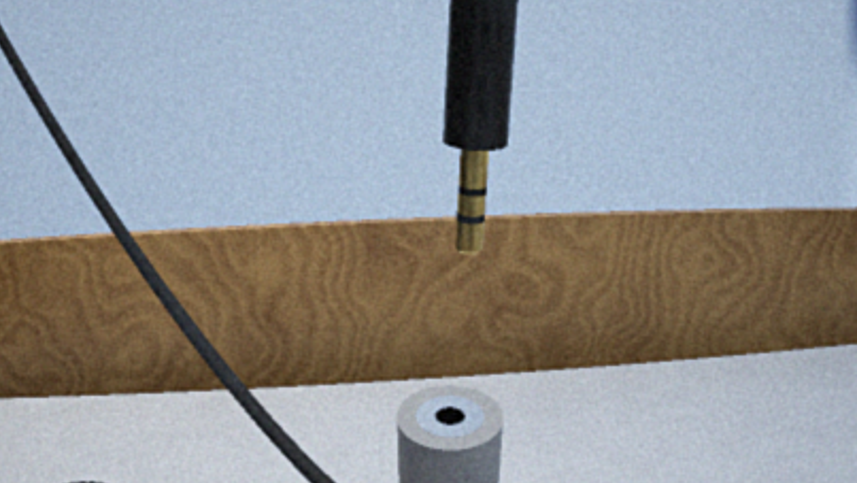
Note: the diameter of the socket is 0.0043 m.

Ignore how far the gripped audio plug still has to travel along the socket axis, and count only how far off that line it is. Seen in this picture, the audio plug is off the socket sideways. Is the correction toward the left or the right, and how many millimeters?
Toward the left, 1.9 mm
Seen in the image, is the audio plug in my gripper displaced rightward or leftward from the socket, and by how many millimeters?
Rightward, 1.9 mm
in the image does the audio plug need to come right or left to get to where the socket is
left
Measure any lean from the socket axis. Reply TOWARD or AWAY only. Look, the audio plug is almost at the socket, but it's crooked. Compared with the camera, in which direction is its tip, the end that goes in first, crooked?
TOWARD
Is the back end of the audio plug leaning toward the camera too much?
No
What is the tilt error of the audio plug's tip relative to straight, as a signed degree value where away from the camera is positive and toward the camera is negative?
-4°
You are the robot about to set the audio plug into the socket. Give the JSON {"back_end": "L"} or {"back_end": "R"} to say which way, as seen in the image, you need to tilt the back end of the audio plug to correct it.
{"back_end": "L"}
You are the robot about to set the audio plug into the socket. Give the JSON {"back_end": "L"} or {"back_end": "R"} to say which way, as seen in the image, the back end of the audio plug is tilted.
{"back_end": "R"}
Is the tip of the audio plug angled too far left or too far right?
Too far left
